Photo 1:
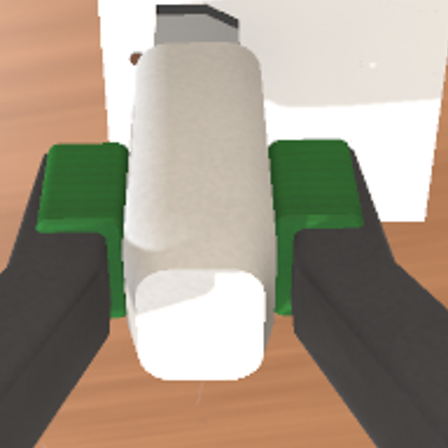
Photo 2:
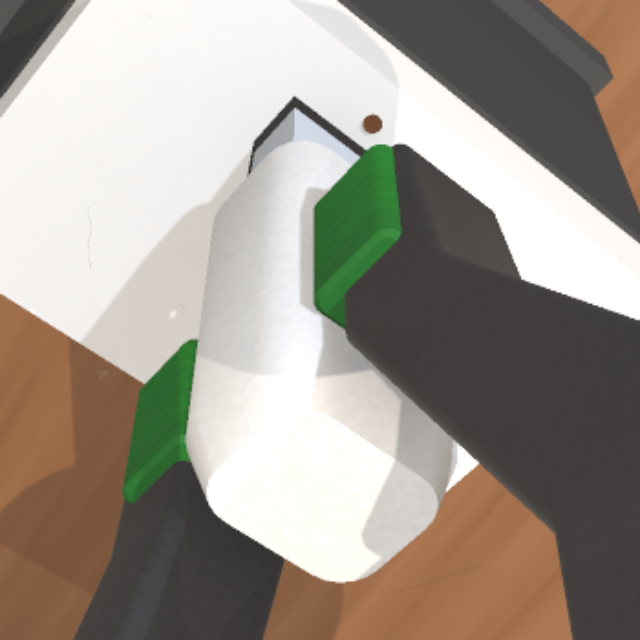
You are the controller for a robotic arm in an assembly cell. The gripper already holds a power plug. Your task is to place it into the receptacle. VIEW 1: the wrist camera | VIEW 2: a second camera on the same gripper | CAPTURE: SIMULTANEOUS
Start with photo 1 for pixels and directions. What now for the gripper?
It's lined up and straight, so slide it straight in.
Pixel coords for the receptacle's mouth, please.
(198, 57)
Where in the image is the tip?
(198, 65)
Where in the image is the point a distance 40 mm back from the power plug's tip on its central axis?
(199, 261)
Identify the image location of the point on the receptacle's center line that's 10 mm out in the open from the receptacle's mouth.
(198, 96)
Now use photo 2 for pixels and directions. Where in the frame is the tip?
(321, 188)
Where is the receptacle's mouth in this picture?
(320, 178)
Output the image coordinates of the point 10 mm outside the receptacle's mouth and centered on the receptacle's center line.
(321, 225)
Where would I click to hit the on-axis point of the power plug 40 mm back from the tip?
(322, 419)
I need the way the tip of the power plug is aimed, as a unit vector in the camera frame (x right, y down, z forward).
[0.00, -0.56, 0.83]
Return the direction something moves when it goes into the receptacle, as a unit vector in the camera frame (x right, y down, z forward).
[0.00, -0.56, 0.83]
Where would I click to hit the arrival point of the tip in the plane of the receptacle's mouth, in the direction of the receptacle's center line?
(321, 178)
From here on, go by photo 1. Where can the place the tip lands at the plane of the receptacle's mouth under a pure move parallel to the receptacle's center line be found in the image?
(197, 56)
